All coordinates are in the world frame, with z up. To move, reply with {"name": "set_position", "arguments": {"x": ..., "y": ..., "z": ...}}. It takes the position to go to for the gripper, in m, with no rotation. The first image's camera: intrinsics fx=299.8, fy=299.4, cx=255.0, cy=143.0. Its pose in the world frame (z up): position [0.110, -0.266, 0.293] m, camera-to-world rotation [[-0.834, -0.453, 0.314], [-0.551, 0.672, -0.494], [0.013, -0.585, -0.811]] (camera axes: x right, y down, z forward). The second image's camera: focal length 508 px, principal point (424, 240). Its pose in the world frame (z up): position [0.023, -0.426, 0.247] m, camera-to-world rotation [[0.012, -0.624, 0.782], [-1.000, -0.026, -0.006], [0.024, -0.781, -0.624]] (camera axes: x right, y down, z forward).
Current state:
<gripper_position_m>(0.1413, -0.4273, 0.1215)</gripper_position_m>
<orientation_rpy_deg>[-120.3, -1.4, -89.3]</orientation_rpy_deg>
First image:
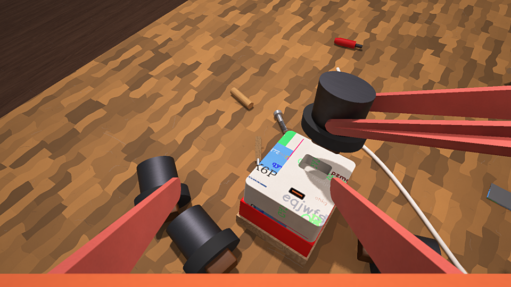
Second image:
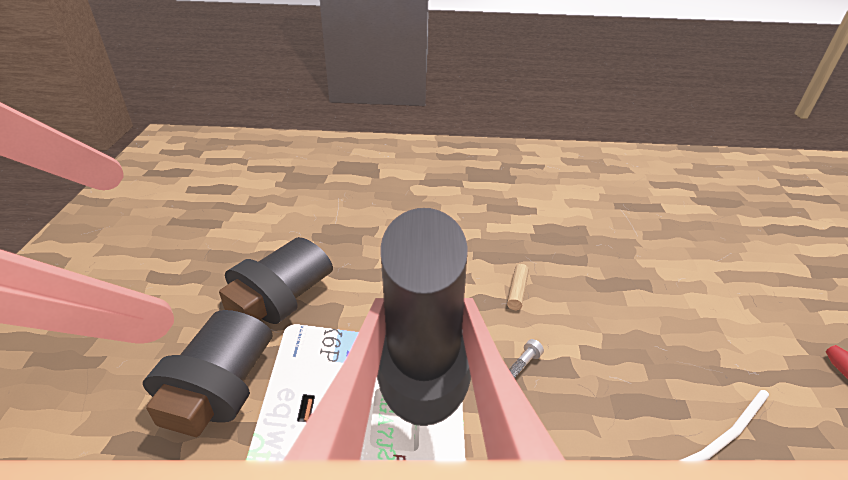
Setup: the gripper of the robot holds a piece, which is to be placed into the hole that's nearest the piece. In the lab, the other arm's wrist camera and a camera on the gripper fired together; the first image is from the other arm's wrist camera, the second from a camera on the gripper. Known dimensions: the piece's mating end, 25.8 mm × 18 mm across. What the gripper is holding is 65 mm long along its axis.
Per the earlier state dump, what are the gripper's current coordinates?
(0.1413, -0.4273, 0.1215)
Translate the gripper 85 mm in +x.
{"name": "set_position", "arguments": {"x": 0.2263, "y": -0.4273, "z": 0.1215}}
